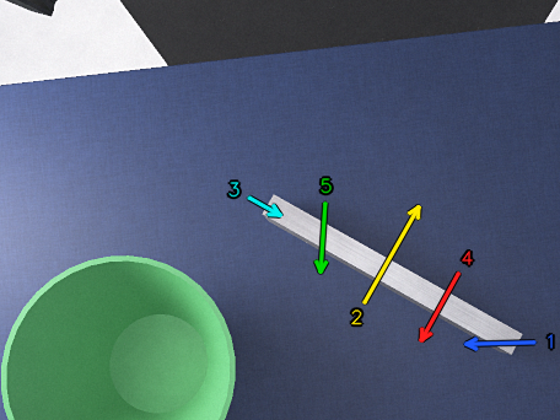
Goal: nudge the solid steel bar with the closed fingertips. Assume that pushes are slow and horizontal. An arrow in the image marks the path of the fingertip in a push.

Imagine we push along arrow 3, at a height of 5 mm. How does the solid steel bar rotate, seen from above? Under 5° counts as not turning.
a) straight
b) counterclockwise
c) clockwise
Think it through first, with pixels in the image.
The push goes from [249, 197] to [279, 214].
In the image, it goes mostly right.
The center of mass is at [389, 275].
The push's line passes through the center of mass.
Pushing right, through the center of mass, slides it with almost no turn.
Answer: a
